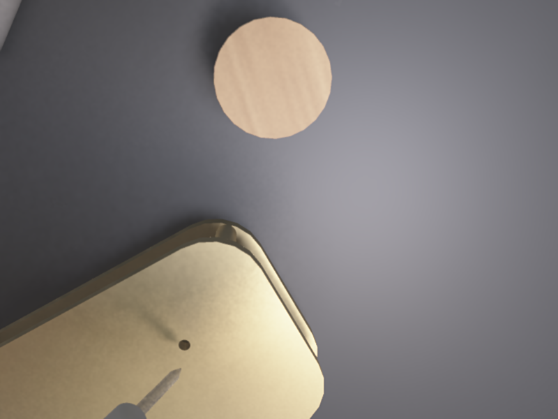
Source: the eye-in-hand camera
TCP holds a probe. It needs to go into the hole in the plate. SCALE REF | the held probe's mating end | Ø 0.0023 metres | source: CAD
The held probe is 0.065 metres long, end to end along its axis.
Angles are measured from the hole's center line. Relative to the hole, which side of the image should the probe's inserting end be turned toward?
Left
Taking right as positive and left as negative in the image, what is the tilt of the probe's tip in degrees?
17.1°
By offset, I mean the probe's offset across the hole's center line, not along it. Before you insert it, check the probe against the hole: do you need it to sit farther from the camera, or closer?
Closer
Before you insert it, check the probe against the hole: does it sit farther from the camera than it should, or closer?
Farther
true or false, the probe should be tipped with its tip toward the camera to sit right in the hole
true
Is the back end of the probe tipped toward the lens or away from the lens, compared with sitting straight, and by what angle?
Toward the lens, 3.3°
